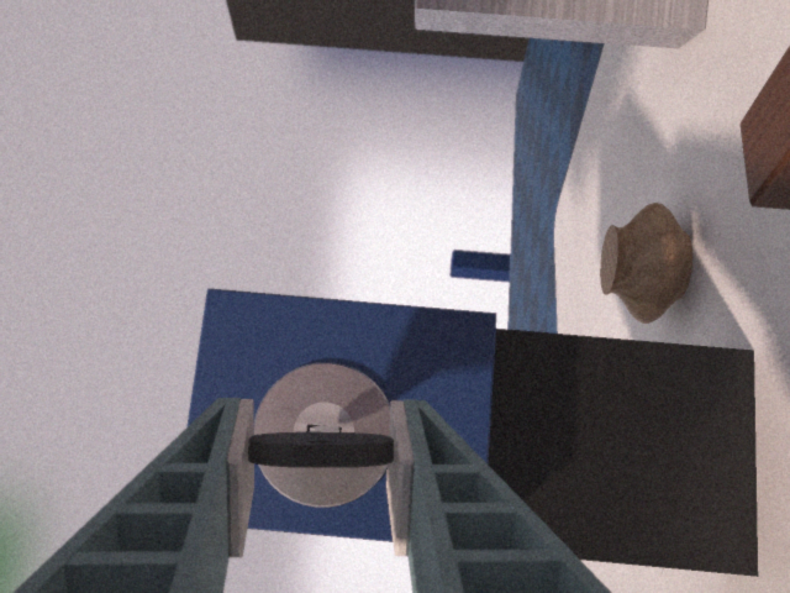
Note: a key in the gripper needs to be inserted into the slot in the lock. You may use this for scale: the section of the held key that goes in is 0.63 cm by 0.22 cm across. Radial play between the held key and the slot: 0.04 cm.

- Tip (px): (321, 431)
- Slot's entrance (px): (323, 433)
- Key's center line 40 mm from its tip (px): (321, 454)
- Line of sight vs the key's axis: 4.6 degrees
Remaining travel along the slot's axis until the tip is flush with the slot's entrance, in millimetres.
Hard to tell when looking along the axis: about 0 to 9 mm. A look from the side would settle it.
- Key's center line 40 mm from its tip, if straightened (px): (296, 412)
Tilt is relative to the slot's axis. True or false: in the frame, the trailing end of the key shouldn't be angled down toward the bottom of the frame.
True
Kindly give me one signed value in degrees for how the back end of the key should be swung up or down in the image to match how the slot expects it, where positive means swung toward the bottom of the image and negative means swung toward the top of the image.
-8.5°
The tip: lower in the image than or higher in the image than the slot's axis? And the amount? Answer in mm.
0.0 mm
